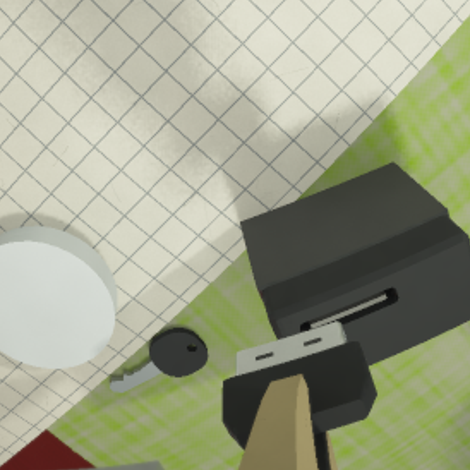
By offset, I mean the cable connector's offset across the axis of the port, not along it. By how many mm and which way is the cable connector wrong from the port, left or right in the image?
17.5 mm left
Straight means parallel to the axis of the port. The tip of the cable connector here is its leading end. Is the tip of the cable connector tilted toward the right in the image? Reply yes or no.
yes
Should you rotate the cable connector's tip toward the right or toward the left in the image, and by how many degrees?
Toward the left, 5°
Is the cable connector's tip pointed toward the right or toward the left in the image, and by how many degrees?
Toward the right, 5°
